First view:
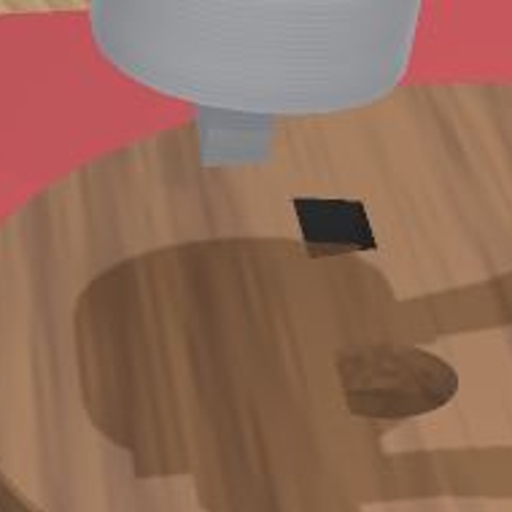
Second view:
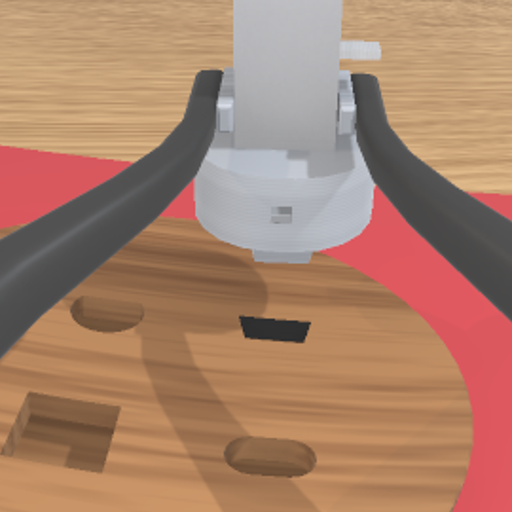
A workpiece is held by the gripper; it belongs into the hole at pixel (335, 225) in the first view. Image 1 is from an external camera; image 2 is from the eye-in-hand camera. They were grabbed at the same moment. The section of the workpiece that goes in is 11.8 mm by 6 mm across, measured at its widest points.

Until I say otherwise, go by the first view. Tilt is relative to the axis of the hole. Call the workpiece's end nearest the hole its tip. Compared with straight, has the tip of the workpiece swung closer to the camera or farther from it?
farther

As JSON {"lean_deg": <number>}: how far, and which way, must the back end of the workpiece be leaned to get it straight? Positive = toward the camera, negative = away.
{"lean_deg": -3}

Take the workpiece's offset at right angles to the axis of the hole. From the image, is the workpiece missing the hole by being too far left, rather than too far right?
Yes

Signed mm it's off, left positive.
9.9 mm

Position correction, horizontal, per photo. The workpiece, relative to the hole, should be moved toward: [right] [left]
Right

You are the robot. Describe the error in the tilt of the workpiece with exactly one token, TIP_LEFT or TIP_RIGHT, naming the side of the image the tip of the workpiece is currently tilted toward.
TIP_LEFT

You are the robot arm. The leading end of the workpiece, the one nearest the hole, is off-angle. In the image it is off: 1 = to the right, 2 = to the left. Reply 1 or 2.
2
